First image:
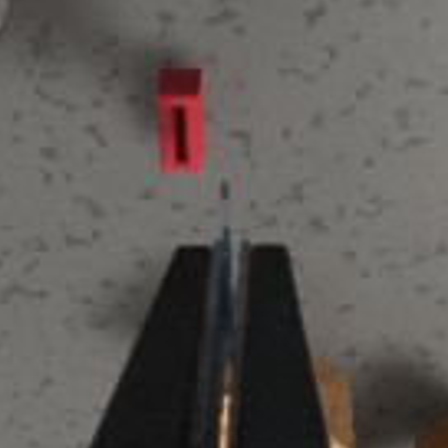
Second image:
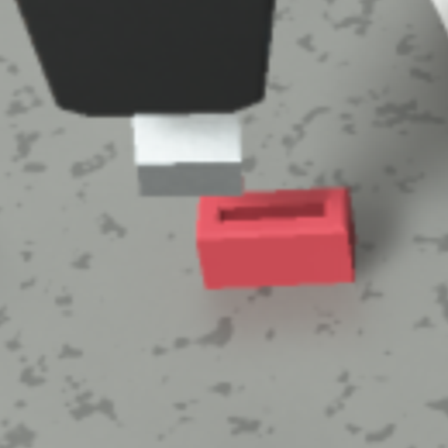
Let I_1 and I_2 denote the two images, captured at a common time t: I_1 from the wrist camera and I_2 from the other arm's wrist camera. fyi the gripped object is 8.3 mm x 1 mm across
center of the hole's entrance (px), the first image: (179, 135)
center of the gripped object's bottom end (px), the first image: (225, 208)
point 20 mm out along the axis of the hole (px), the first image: (167, 237)
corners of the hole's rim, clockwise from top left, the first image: (172, 108), (184, 108), (187, 162), (174, 162)
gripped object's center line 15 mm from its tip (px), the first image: (229, 282)
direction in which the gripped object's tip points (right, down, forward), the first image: [-0.09, -0.44, 0.89]
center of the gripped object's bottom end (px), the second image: (191, 192)
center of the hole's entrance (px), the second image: (272, 209)
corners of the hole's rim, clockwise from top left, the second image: (220, 205), (325, 200), (324, 214), (219, 219)
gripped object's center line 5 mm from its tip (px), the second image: (188, 149)
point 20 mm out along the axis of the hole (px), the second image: (242, 29)
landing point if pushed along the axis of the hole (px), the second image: (205, 265)
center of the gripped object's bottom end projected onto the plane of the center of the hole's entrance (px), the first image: (227, 167)
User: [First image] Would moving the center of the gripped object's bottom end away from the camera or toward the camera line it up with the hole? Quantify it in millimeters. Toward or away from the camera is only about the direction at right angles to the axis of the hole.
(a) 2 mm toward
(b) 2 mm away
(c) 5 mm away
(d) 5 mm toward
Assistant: d
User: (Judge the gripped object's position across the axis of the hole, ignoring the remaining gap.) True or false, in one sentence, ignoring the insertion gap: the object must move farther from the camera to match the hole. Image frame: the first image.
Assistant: False, it must not move farther from the camera.
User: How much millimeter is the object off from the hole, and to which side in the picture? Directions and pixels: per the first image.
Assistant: 7 mm to the right
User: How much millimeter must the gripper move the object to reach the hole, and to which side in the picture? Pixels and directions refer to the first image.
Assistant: 7 mm to the left
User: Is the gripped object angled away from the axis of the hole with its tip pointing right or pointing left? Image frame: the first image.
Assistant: left
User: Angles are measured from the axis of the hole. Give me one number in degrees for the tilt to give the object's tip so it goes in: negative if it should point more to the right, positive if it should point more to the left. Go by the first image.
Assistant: -3°
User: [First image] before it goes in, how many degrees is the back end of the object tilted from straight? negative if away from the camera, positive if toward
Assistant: +6°
